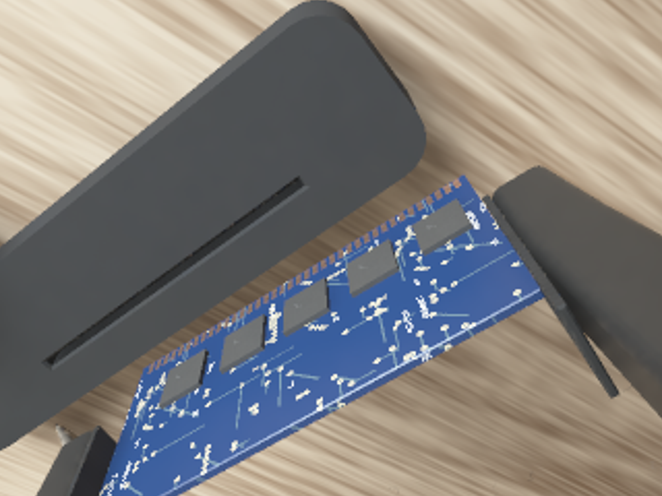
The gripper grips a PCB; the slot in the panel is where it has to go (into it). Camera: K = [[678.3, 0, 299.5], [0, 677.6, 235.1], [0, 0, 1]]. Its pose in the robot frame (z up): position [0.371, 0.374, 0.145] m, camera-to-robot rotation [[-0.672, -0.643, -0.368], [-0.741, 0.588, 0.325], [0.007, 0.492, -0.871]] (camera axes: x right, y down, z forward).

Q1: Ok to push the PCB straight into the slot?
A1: Not yet. Swing the PCB's tail end 5 deg to the far side, pivoting on its leading end. Turn it 4 deg counterclockwise, as seen from its tail end. Move the PCB 0.028 m left and 0.014 m to the far side. Then slide it straight in.
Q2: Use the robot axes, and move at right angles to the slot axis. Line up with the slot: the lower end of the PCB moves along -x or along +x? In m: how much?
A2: 0.013 m +x
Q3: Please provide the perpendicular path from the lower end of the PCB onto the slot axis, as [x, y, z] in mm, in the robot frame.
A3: [13.3, 28.0, 0.0]
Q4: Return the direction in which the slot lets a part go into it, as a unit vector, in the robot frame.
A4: [0.00, 0.00, -1.00]
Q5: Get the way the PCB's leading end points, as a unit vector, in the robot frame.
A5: [-0.07, 0.06, -1.00]
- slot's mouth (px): (165, 281)
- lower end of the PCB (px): (295, 280)
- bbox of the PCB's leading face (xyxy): [150, 179, 459, 369]
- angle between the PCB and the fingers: 0 deg
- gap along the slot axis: 0.013 m
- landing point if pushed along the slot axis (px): (295, 246)
